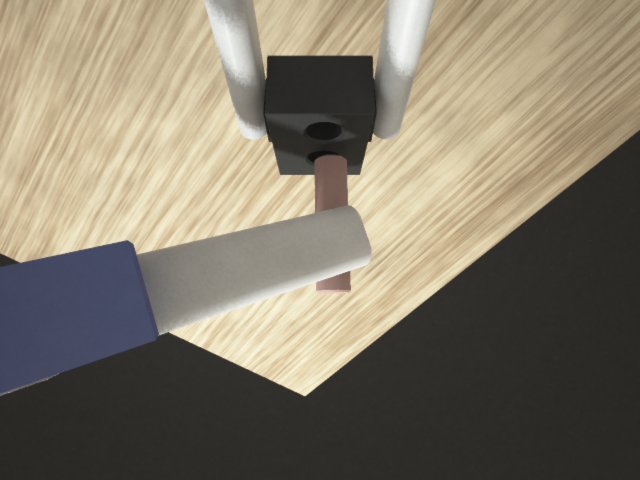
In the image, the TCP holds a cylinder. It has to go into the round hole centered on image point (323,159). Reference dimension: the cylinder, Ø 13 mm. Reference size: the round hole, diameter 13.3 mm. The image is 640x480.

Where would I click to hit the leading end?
(330, 160)

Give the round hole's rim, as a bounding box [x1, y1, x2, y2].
[307, 151, 339, 166]

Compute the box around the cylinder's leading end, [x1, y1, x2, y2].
[316, 154, 344, 165]

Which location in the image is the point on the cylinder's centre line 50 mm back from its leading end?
(333, 285)

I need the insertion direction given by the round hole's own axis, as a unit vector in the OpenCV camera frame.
[0.00, -0.97, 0.25]

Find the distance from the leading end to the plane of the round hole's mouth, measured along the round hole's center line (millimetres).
3.8 mm

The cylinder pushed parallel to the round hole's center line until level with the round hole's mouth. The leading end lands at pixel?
(330, 151)

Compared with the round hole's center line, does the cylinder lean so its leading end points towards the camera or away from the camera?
Towards

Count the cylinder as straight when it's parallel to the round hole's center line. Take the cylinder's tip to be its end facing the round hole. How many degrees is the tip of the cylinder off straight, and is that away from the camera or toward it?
4°, toward the camera

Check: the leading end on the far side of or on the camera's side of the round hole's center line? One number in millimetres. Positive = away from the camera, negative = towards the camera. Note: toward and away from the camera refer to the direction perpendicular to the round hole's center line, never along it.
-6.7

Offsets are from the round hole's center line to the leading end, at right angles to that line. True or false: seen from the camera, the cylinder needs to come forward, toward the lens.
False

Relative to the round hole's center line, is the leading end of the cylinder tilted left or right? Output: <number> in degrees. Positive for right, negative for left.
-1

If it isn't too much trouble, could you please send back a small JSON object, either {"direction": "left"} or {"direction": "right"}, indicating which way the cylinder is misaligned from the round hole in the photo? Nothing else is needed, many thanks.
{"direction": "right"}

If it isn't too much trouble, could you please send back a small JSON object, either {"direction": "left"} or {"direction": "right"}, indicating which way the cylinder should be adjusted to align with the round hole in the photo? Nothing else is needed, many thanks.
{"direction": "left"}
